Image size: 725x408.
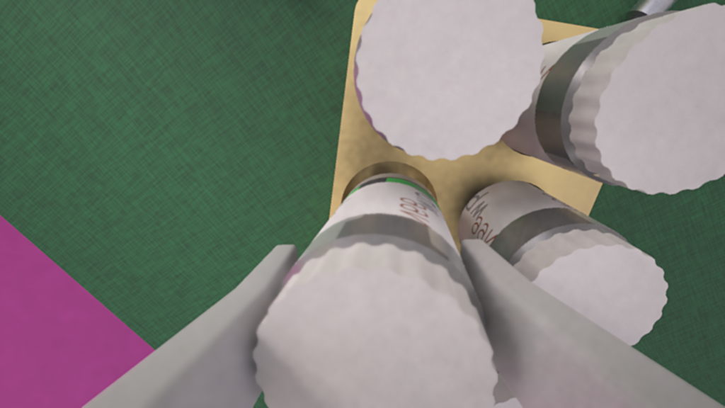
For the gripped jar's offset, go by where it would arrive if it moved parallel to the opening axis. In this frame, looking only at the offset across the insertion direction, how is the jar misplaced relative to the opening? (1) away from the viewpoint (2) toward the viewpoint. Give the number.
1

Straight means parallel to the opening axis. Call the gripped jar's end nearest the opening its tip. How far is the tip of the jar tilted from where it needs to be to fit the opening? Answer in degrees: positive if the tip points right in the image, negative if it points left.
+5°

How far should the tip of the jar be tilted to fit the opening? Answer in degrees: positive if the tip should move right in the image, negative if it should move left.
-5°

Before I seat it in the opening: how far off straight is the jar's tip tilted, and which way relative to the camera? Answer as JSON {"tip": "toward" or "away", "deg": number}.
{"tip": "away", "deg": 6}

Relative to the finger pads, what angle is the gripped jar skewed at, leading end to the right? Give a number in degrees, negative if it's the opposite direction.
6

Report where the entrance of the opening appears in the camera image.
(388, 209)

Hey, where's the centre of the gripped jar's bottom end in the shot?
(390, 221)

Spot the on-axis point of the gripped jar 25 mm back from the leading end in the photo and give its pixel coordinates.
(388, 238)

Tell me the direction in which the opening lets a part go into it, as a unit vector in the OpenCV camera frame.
[0.02, -0.34, 0.94]

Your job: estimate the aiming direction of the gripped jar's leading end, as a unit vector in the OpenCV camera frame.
[0.13, -0.25, 0.96]

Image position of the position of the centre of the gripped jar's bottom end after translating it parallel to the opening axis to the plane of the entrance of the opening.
(389, 214)

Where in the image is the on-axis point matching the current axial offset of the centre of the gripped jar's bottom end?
(390, 215)

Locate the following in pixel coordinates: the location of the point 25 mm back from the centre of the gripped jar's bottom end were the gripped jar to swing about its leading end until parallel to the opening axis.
(393, 242)
